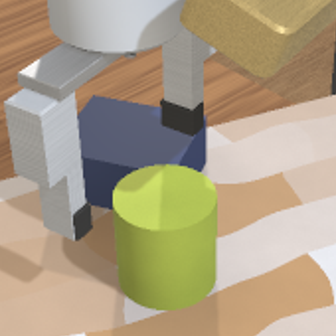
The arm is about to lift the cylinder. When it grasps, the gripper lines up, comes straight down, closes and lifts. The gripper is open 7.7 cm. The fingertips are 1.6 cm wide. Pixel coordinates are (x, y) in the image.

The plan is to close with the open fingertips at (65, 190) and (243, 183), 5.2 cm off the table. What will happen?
The fingers miss it, and close on air.
